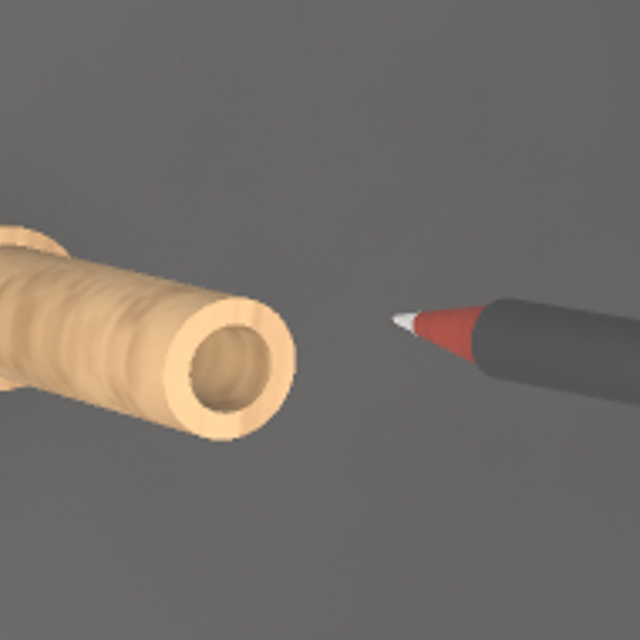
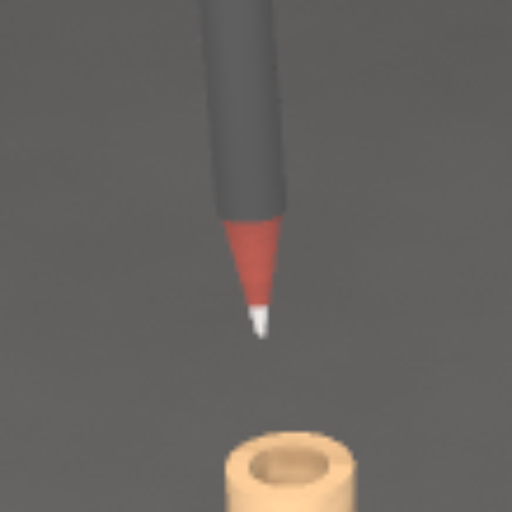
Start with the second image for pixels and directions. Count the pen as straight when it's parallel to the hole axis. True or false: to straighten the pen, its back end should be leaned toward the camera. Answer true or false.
true

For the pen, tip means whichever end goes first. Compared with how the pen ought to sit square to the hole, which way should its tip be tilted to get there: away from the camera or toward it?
Away from the camera

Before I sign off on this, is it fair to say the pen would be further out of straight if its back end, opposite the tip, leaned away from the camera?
Yes

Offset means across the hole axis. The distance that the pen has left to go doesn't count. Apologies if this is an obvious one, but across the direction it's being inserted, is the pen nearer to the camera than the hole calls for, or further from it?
further

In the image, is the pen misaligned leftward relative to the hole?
Yes

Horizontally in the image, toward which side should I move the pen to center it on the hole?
The right.

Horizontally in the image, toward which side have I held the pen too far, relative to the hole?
The left.
